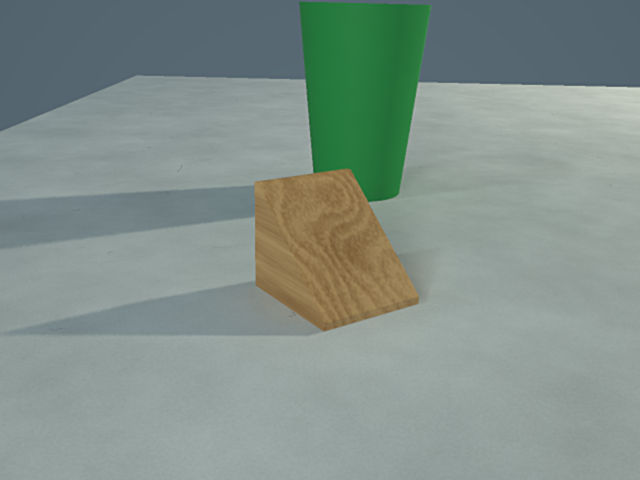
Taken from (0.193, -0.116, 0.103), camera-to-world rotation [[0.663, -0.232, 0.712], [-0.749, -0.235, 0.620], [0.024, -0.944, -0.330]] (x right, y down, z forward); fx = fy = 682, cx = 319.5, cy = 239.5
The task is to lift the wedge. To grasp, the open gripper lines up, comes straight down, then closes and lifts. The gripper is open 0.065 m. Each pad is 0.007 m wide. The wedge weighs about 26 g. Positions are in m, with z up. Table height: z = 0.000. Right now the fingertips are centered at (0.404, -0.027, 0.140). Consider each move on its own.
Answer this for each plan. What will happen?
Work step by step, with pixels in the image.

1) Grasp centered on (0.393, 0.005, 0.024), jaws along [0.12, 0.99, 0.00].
Open fingertips: (367, 216) and (511, 264)
Their height above the table: 0.024 m
Way in: a finger hits the wedge at (360, 188).
Answer: A finger hits the wedge on the way in.

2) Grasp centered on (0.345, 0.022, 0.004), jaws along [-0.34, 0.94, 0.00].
Open fingertips: (217, 300) and (398, 335)
Their height above the table: 0.004 m
Way in: clear.
The fingers overlap it by 0.005 m from their tips.
They meet a corner or a slope.
That's too steep for friction to hold.
Answer: It slips out of the fingers as they lift.
